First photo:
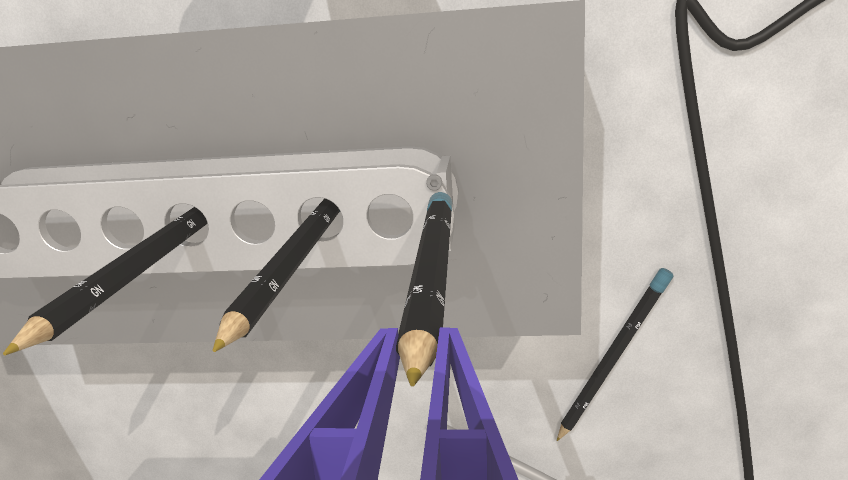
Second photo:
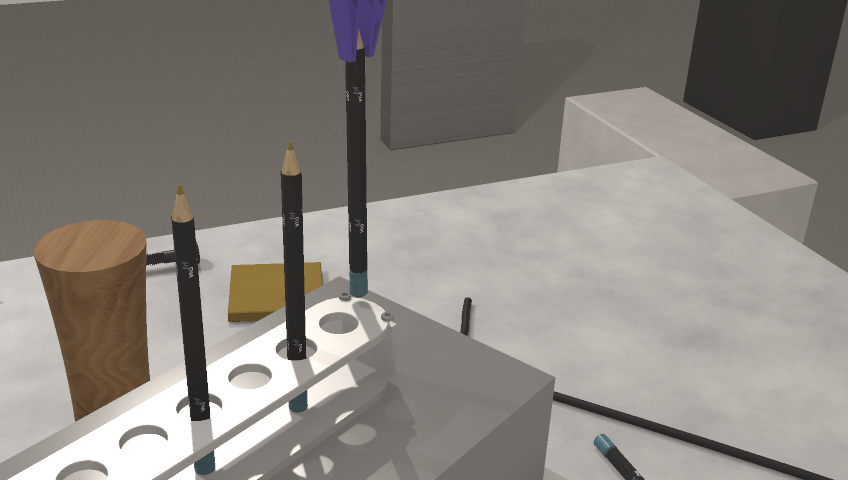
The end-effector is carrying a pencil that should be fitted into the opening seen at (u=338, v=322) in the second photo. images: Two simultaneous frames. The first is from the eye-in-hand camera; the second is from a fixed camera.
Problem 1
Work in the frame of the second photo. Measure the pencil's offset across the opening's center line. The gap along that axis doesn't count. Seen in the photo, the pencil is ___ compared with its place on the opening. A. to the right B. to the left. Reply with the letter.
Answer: A

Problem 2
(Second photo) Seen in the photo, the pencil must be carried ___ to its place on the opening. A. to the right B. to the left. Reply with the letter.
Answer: B

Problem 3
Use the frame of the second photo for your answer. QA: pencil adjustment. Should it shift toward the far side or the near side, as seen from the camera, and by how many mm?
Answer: Near side, 16.2 mm

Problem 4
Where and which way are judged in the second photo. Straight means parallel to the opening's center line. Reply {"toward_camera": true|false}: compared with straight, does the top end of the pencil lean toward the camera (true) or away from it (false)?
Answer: {"toward_camera": false}

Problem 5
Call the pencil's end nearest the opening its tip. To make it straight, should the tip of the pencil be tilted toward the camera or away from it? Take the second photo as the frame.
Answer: The tip should be tilted 4.2° away from the camera.
